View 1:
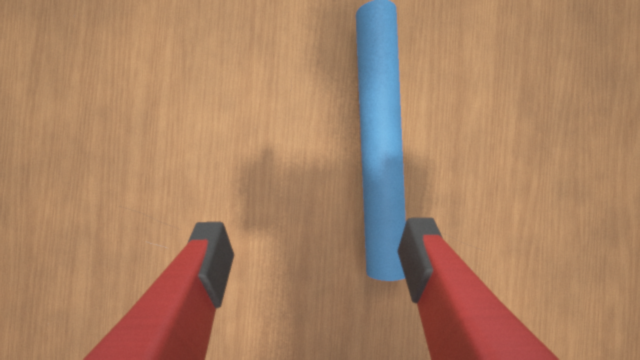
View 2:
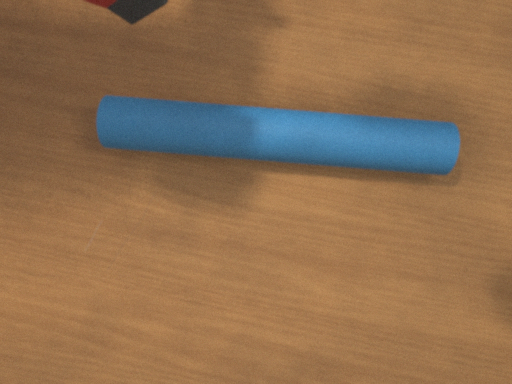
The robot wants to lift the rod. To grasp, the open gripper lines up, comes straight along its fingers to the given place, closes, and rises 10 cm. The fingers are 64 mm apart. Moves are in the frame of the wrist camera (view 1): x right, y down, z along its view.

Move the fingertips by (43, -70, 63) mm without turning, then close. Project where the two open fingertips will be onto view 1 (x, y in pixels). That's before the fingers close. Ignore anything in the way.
(335, 101) and (440, 100)

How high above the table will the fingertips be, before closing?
33 mm

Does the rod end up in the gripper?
No

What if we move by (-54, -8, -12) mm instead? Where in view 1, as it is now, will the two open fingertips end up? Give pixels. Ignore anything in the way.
(52, 223) and (248, 220)

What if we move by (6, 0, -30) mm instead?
(215, 262) and (459, 257)
